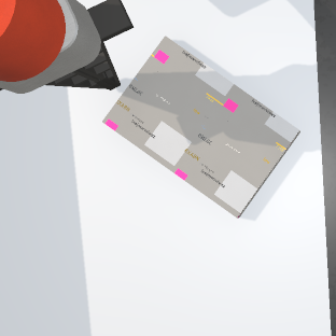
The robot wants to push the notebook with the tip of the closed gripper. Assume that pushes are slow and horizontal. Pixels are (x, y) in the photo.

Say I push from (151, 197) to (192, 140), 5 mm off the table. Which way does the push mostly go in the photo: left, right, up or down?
up

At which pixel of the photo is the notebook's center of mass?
(202, 126)

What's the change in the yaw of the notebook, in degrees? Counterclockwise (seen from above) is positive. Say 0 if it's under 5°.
0
